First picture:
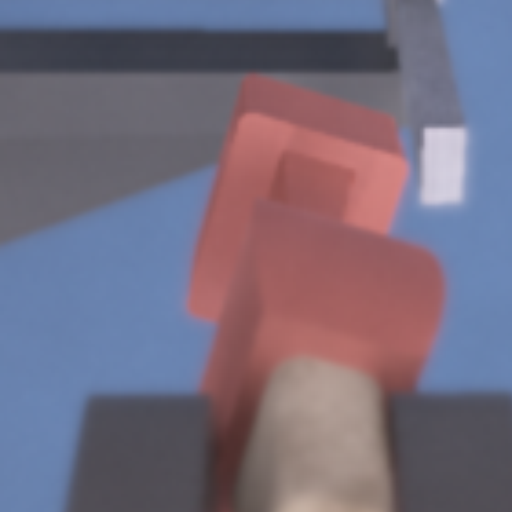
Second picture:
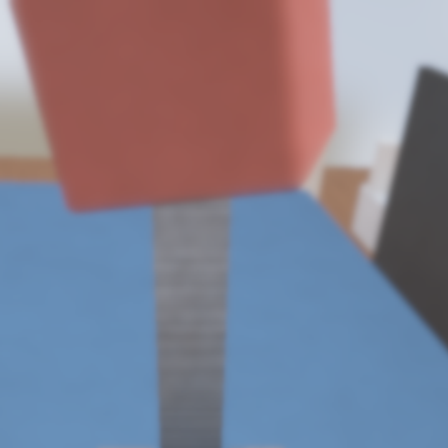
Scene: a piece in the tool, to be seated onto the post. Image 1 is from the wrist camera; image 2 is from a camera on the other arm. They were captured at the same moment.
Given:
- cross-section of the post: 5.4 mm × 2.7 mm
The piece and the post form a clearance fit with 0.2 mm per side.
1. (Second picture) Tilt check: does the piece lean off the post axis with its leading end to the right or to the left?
right
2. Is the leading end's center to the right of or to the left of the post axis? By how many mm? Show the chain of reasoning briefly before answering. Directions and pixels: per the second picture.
Leading end at (205, 171), post at (191, 151)
Gap along the axis ≈ 1.4 mm
Pushed straight on, it lands at (204, 198)
Its miss has a component of 13.5 px to the right
Scale that way ≈ 16.42 px/mm
Offset = 13.5 / 16.42 = 0.8 mm
So: right, 0.8 mm
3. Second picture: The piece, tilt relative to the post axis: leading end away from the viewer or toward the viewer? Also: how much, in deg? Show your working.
If it were straight, the piece would be seen about 75° from end-on
It's seen about 75° from end-on
Its rear end leans 75 - 75 = 0°
So: 0 deg
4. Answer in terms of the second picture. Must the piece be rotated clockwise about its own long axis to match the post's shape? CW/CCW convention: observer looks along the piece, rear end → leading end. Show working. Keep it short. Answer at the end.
Across its leading end, its midline runs from (100, 184) to (323, 157)
Matched to the post, that would run from (92, 195) to (323, 146)
So it's rolled about 18° clockwise
So: no
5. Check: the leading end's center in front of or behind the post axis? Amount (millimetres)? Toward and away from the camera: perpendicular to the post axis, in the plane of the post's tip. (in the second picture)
in front, 9.8 mm
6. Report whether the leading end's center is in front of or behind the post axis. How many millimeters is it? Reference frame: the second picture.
in front, 9.8 mm
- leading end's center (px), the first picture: (292, 188)
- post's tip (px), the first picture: (443, 166)
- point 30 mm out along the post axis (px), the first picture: (492, 433)
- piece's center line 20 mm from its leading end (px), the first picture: (298, 294)
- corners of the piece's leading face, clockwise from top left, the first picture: (244, 69), (398, 116), (337, 299), (190, 258)
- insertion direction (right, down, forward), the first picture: [-0.01, -0.62, 0.79]
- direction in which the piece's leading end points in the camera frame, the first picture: [-0.01, -0.46, 0.89]
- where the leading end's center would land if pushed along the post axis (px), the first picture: (292, 178)
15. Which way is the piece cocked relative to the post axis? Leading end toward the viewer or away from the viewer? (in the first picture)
away
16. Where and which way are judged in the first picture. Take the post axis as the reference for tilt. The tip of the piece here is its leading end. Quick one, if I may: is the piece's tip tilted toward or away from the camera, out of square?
Away
